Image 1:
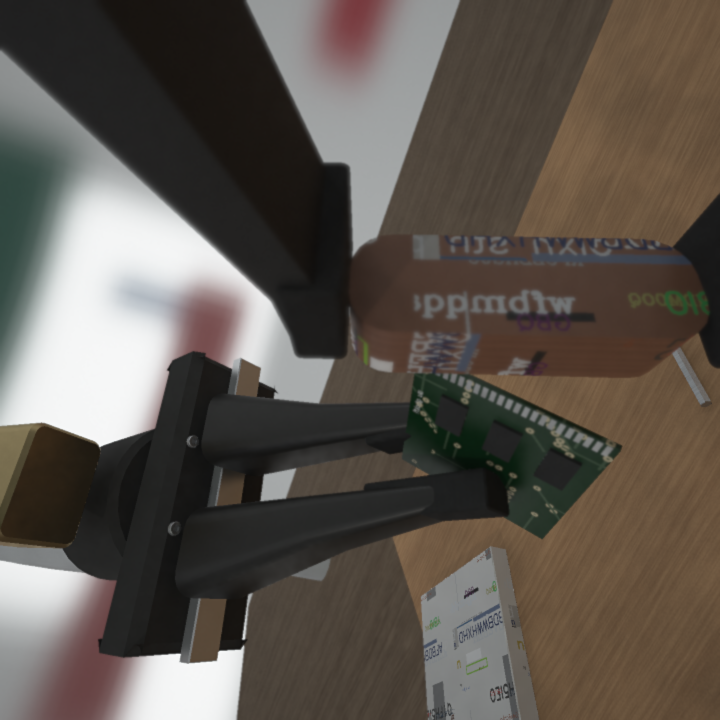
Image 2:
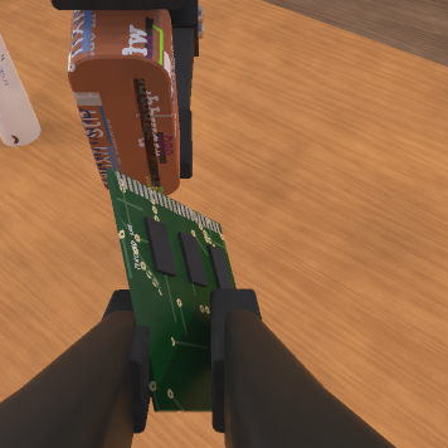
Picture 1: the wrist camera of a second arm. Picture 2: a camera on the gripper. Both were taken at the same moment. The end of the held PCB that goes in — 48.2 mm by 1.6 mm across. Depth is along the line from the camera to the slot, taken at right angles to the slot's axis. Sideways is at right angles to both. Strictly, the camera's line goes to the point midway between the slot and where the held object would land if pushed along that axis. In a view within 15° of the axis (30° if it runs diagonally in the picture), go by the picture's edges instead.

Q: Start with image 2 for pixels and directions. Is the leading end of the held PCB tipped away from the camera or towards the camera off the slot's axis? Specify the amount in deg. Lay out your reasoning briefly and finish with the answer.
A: If it were straight, the held PCB would be seen about 64° from end-on
It's seen about 63° from end-on
Its tail end leans 64 - 63 = 1° towards the camera, so its leading end points away from the camera
=> 1° away
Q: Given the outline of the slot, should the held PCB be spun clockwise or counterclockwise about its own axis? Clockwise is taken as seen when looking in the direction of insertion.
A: clockwise
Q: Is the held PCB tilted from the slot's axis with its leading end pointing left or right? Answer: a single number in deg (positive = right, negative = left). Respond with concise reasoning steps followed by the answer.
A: Leading end at [169, 199]
30 mm back along its center line: [195, 311]
If it were straight, that would be at [168, 314]
The difference has a component of 27.1 px right
At about 4.23 px/mm, that's 27.1 / 4.23 = 6.4 mm
Its tail end leans asin(6.4 / 30) = 12° that way, so its leading end points left
=> -12
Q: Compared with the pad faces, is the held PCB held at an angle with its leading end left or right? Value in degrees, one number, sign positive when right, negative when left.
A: -12
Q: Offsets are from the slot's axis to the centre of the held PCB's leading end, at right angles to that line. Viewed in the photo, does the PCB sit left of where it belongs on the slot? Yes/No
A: No
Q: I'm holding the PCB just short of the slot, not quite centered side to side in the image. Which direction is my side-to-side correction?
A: Leftward.
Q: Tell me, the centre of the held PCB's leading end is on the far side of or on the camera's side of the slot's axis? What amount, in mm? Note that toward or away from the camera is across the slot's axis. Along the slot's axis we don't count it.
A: 4.1 mm to the far side
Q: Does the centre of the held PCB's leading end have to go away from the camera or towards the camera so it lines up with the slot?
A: towards
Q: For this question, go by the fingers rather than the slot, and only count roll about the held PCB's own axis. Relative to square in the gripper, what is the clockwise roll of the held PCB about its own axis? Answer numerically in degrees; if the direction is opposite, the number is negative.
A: -31
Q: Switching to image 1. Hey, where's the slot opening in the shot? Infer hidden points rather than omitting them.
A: [505, 346]
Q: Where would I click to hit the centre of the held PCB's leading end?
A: [512, 396]
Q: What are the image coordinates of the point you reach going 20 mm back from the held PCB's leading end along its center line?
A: [492, 440]
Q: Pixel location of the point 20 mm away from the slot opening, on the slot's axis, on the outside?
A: [483, 386]
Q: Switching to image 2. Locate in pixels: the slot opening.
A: [148, 142]
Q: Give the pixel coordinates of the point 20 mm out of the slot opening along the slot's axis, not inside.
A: [147, 215]
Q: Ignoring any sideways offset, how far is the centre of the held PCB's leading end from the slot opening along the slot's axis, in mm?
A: 13.7 mm
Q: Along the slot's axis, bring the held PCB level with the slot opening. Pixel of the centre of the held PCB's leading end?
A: [170, 151]
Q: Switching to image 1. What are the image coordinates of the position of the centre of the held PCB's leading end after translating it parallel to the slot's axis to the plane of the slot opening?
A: [531, 369]
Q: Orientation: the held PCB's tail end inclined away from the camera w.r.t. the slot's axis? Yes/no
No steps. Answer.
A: no
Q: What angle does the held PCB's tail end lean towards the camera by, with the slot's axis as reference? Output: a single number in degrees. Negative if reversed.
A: 10
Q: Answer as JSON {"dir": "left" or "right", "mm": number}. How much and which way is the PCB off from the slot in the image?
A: {"dir": "right", "mm": 6.6}
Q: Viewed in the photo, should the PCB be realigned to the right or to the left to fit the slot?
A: Left
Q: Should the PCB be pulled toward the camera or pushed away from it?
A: pushed
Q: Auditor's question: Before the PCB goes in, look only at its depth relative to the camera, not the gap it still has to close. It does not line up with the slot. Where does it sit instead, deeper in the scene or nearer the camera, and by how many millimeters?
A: Nearer the camera, 1.7 mm
